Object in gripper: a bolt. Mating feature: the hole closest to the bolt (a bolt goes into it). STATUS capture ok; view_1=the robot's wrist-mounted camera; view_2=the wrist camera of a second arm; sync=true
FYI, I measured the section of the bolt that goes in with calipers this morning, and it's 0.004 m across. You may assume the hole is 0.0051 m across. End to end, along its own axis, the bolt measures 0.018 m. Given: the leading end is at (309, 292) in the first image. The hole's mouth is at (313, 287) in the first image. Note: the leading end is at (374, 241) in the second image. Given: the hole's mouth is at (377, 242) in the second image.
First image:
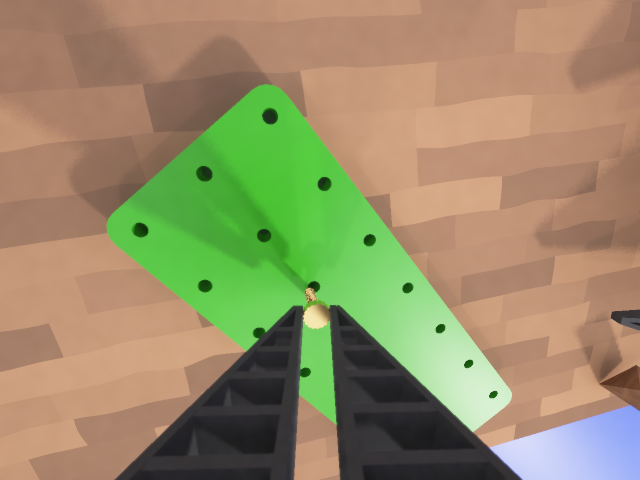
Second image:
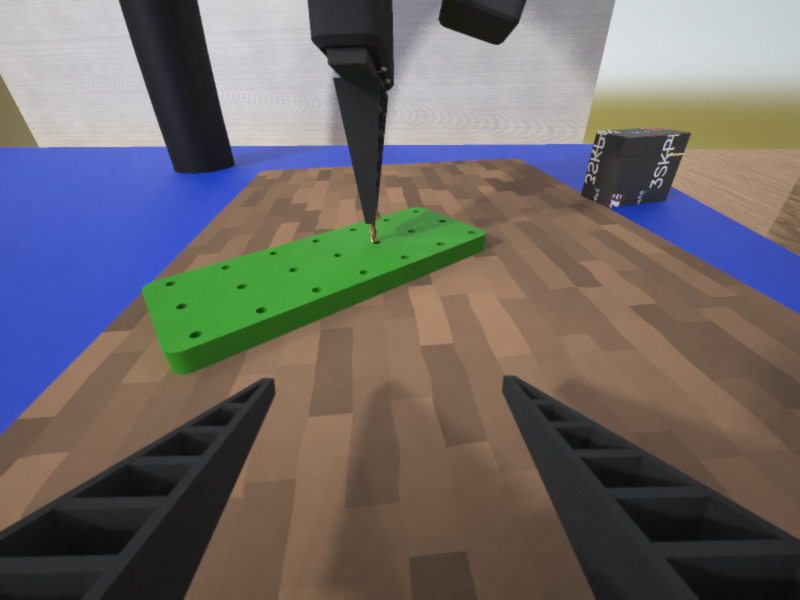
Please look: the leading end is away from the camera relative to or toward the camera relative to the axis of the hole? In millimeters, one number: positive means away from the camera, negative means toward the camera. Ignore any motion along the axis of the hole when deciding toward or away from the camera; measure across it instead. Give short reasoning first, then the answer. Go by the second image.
The second image: leading end at (374, 241), hole at (377, 242)
The first image: leading end at (309, 292), hole at (313, 287)
Let g be the gap along the axis, d the offset away from the second image's camera, and s the offset to the right in the second image
s ≈ -1.8 mm
In the second image it looks 1.0 mm out along the axis: 0.92 g + 0.4 d = 1.0
In the first image it looks -2.4 mm across the axis (right is positive): -0.98 d + 0.21 s = -2.4
Solving: g = 0.2 mm, d = 2.1 mm
Answer: 2.1
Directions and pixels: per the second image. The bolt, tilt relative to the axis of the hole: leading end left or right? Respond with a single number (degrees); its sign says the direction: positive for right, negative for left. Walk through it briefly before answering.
Leading end at (374, 241)
10 mm back along its center line: (373, 226)
If it were straight, that would be at (373, 226)
The difference has a component of 0.0 px right
At about 1.59 px/mm, that's 0.0 / 1.59 = 0.0 mm
Its back end leans asin(0.0 / 10) = 0° that way
Answer: 0
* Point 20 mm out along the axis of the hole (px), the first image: (323, 313)
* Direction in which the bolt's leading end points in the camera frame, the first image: [-0.20, -0.30, 0.93]
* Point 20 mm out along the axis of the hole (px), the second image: (375, 212)
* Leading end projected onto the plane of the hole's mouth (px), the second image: (374, 241)
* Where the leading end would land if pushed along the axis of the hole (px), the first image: (309, 292)
